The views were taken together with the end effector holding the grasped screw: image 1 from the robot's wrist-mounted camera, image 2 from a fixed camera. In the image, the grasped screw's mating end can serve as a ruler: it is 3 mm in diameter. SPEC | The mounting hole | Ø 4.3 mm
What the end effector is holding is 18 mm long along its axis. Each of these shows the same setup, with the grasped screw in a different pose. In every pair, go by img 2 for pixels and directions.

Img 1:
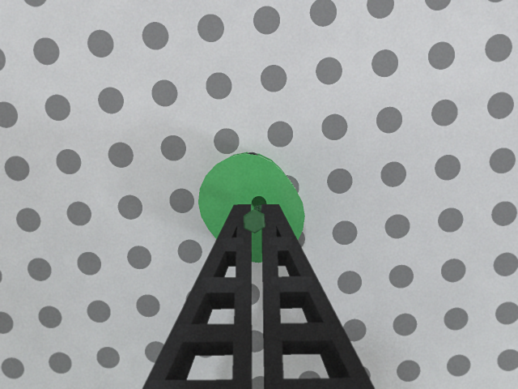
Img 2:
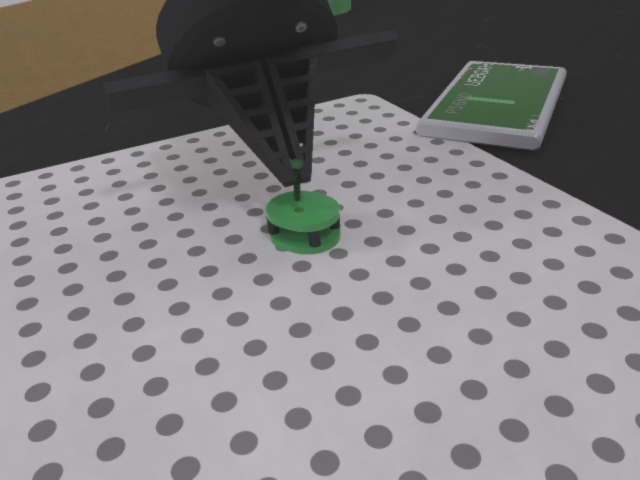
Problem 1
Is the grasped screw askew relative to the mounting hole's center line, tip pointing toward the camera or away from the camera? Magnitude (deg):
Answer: 1.3 deg away
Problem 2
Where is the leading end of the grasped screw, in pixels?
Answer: (297, 200)
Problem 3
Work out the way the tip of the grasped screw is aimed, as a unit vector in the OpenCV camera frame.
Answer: [0.00, 0.83, 0.56]
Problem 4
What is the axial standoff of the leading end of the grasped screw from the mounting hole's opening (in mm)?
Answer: 4

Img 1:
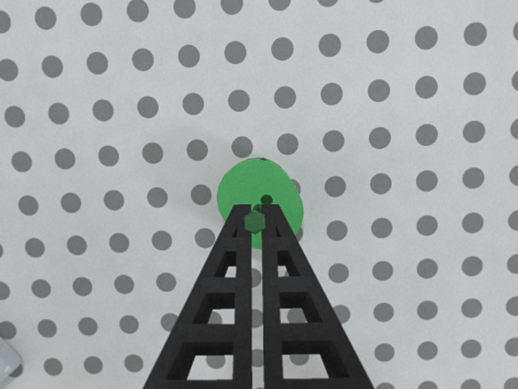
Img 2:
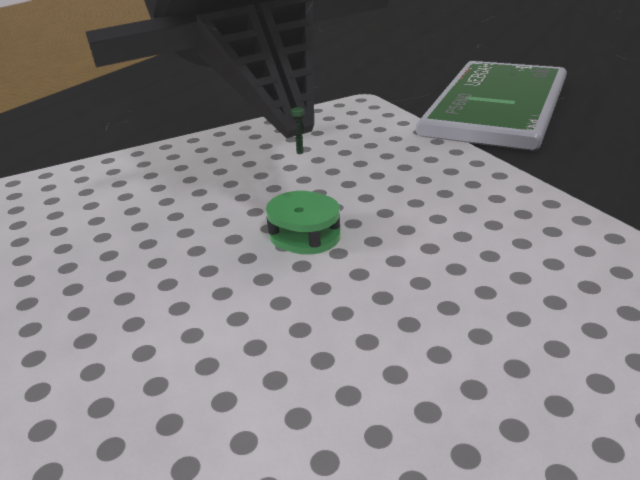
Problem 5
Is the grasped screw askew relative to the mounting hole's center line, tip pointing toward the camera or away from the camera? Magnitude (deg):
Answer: 0.4 deg toward
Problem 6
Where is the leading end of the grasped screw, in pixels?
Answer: (300, 153)
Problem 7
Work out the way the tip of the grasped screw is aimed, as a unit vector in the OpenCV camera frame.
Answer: [0.04, 0.84, 0.54]
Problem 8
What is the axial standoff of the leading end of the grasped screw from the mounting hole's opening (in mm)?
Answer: 27

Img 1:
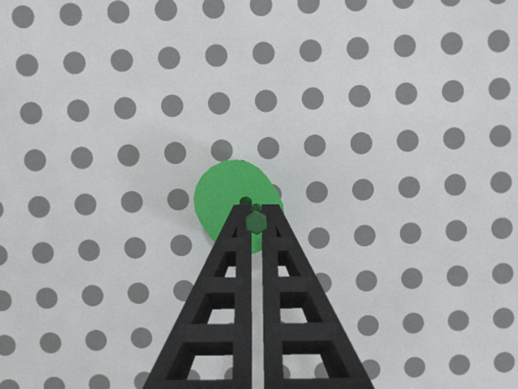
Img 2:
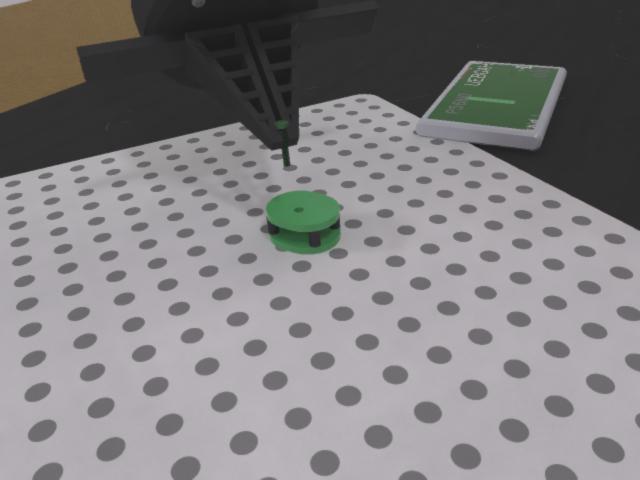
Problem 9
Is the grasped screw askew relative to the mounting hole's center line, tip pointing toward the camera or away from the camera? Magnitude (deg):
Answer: 5.5 deg toward
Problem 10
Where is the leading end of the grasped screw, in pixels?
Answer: (287, 165)
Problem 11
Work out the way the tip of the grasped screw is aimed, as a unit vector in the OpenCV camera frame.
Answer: [0.10, 0.88, 0.46]
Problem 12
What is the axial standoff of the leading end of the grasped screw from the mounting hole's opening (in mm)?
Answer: 22

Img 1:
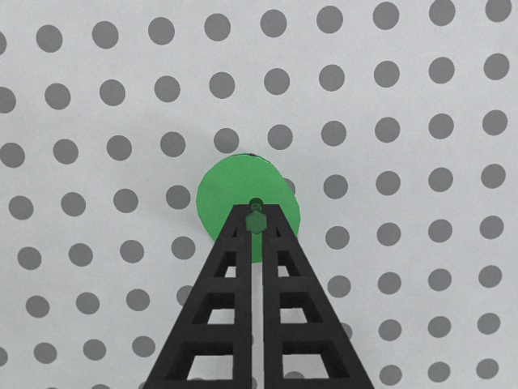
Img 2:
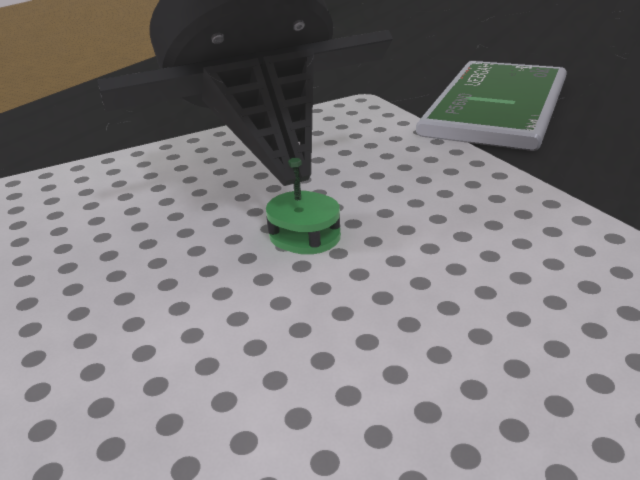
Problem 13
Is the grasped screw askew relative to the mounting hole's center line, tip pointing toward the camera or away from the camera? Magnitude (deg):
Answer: 0.0 deg
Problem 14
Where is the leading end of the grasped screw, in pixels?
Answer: (298, 199)
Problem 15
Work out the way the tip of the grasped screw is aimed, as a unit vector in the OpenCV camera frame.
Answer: [0.06, 0.84, 0.54]
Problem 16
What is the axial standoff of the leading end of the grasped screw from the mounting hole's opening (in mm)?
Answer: 5

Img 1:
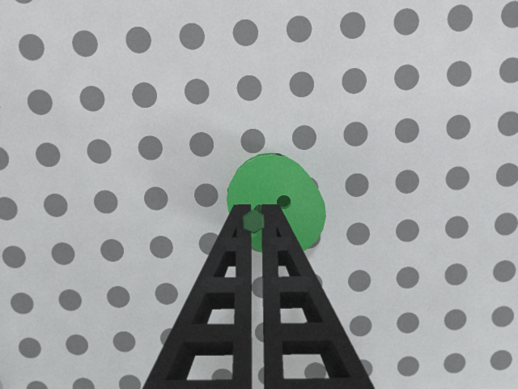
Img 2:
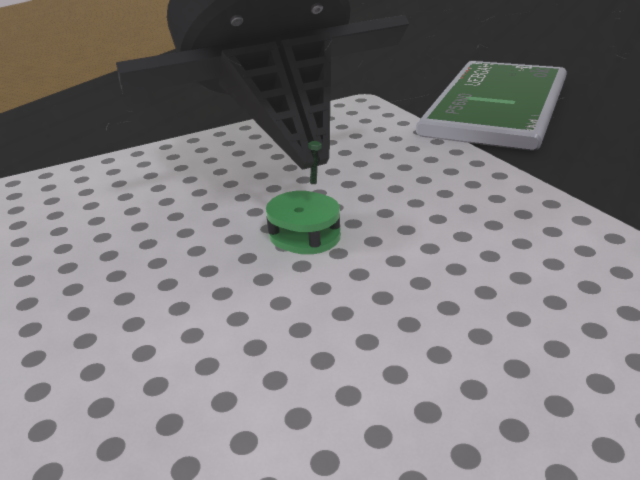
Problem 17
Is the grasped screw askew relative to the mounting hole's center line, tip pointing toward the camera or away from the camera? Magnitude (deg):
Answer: 0.0 deg
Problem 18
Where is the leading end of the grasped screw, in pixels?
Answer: (313, 183)
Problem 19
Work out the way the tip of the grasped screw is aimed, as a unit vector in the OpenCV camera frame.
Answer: [-0.04, 0.84, 0.54]
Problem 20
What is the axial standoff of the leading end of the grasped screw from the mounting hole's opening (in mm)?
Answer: 11
